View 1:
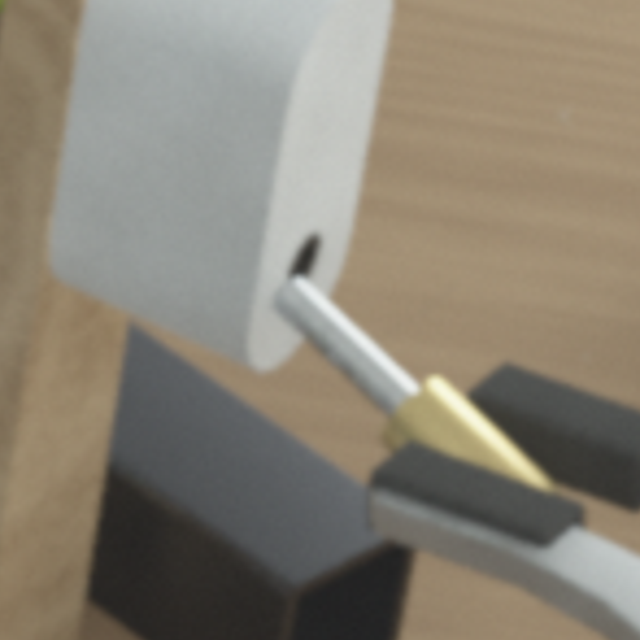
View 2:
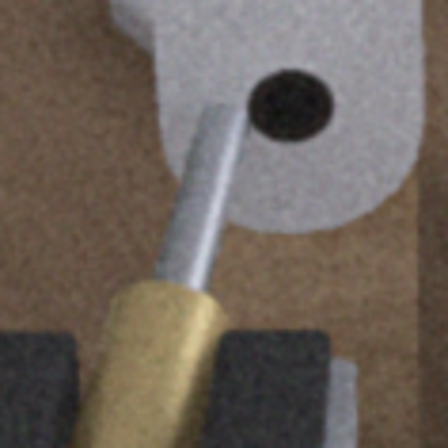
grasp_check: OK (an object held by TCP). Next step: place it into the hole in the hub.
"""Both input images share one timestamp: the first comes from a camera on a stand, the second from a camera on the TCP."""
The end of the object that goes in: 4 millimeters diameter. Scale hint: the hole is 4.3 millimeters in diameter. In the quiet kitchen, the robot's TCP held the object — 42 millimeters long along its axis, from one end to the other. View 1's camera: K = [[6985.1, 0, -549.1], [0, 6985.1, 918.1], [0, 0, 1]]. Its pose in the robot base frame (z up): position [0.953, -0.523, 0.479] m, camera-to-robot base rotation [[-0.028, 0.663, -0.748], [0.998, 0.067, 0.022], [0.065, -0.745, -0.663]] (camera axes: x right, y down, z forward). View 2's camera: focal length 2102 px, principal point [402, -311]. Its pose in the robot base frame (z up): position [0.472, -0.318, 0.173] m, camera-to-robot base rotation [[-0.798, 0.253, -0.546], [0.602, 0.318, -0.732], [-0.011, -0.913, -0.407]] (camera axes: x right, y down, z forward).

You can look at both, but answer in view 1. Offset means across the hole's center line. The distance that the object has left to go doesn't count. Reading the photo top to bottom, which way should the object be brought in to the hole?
Toward the top
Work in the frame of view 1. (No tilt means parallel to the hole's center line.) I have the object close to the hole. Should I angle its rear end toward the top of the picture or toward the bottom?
Top
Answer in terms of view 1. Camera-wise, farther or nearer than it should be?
Nearer
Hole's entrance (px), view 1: [303, 263]
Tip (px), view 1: [283, 290]
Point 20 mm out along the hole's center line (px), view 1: [483, 343]
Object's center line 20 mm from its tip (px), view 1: [426, 425]
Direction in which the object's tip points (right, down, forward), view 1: [-0.64, -0.68, 0.35]
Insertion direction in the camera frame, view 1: [-0.82, -0.42, 0.39]
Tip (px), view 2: [226, 116]
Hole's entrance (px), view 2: [290, 106]
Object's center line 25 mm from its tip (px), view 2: [146, 410]
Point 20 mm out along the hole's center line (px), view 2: [294, 284]
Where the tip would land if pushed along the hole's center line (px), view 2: [226, 112]
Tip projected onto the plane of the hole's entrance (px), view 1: [278, 288]
